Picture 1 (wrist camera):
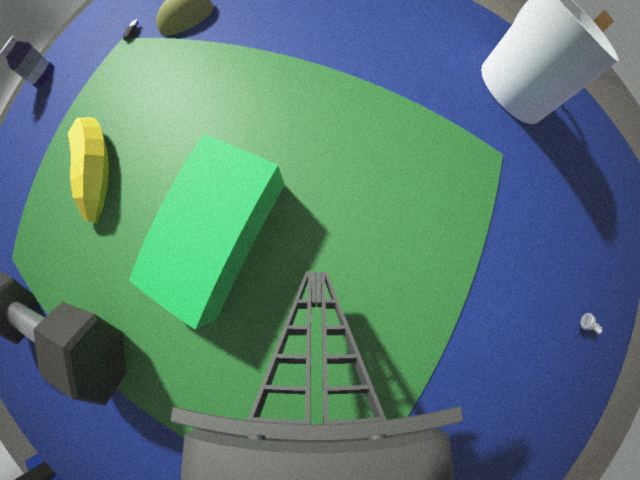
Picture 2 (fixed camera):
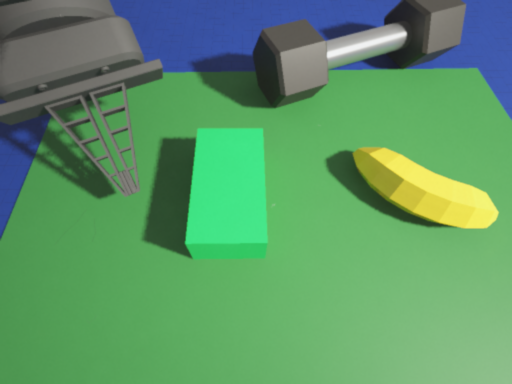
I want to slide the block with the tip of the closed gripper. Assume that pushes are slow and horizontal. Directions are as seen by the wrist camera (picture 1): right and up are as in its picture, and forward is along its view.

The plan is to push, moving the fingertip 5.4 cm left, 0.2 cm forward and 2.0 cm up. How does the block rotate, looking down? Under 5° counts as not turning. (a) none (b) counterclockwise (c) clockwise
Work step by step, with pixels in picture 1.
The push goes from (316, 274) to (211, 233).
In picture 1, it goes mostly left.
The center of mass is at (205, 229). Projected to the push's height, it's at (199, 227).
The push's line passes through the center of mass.
Pushing left, through the center of mass, slides it with almost no turn.
Answer: a

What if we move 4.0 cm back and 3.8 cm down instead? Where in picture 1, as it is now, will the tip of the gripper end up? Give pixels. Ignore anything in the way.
(315, 392)

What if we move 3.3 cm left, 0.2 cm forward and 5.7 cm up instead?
(250, 159)
